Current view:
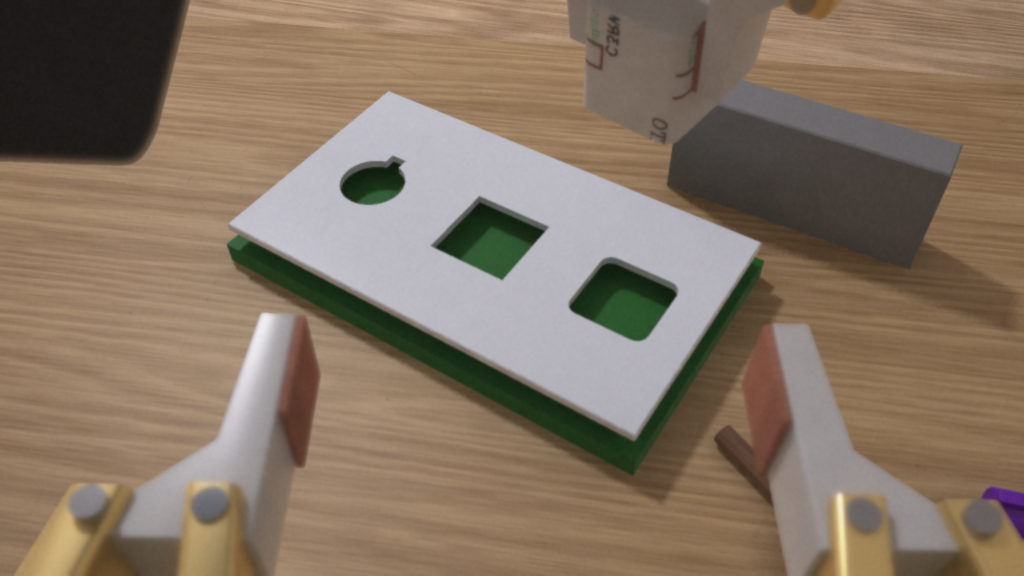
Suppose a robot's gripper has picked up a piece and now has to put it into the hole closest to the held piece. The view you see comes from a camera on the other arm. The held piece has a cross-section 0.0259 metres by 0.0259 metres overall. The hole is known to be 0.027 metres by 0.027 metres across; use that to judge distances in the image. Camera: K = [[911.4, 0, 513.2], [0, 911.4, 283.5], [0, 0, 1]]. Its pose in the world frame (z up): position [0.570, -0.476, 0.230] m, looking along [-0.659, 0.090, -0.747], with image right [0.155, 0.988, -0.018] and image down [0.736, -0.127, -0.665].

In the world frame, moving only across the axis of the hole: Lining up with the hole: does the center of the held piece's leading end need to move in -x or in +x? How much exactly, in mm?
-x, 6.4 mm
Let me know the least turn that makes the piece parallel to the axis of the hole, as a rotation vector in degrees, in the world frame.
[0, 0, 0]
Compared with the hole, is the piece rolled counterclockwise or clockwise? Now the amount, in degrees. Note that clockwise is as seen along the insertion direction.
Clockwise, 6 deg
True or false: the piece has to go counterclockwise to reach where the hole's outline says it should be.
True.
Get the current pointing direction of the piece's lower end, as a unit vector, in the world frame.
[0.00, 0.00, -1.00]
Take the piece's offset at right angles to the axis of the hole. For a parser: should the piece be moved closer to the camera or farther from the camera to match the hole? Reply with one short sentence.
It should be moved farther from the camera.
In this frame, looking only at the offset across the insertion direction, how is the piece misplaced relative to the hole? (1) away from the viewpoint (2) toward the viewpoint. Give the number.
2
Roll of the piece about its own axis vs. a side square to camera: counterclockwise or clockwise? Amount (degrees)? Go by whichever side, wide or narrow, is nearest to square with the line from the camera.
Clockwise, 29 deg
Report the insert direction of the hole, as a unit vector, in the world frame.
[0.00, 0.00, -1.00]
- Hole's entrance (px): x=623, y=297
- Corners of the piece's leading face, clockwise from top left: x=580, y=106, x=639, y=58, x=725, y=95, x=668, y=148
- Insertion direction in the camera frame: [0.02, 0.67, 0.75]
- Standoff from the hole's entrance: 78.8 mm
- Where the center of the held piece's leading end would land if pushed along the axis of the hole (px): x=628, y=313
